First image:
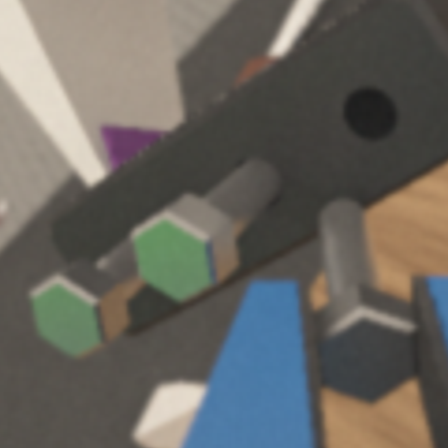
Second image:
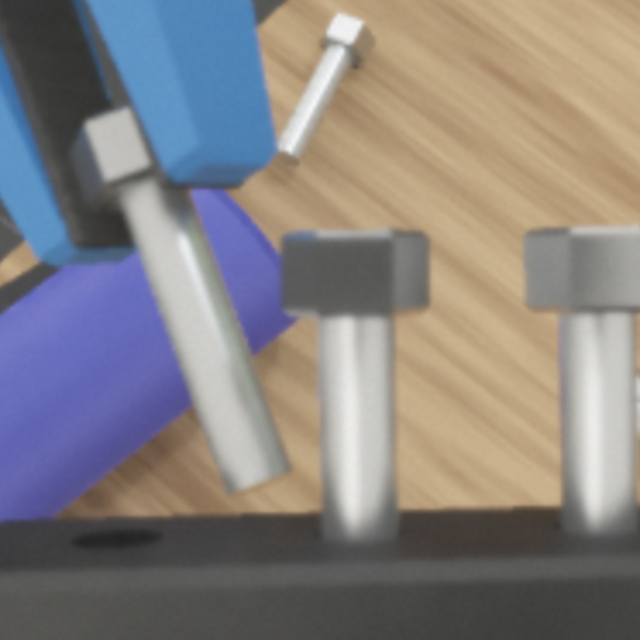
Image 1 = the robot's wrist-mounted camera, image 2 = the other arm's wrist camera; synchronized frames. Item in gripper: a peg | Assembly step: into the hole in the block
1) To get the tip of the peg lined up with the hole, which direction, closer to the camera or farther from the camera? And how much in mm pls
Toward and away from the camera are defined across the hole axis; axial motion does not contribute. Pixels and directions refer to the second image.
closer, 7 mm

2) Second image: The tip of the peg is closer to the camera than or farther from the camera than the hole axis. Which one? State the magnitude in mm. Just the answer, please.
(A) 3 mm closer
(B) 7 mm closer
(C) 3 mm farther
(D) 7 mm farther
D

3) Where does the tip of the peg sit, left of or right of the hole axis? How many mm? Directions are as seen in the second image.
right, 10 mm

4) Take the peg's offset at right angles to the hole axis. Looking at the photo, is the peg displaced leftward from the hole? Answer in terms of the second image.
No

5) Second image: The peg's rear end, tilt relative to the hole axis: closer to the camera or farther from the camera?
farther

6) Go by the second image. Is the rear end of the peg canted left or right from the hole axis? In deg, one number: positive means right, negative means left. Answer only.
-18
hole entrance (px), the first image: (370, 114)
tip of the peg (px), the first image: (342, 222)
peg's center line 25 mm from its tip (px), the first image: (362, 333)
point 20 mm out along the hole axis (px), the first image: (300, 184)
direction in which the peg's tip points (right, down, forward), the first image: [-0.02, -0.19, 0.98]
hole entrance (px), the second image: (117, 539)
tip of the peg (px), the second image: (261, 485)
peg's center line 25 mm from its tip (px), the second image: (149, 181)
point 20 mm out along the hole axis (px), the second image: (107, 244)
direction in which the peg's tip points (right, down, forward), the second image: [0.36, 0.92, -0.14]
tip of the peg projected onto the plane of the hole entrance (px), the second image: (262, 512)
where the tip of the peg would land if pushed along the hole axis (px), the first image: (349, 214)
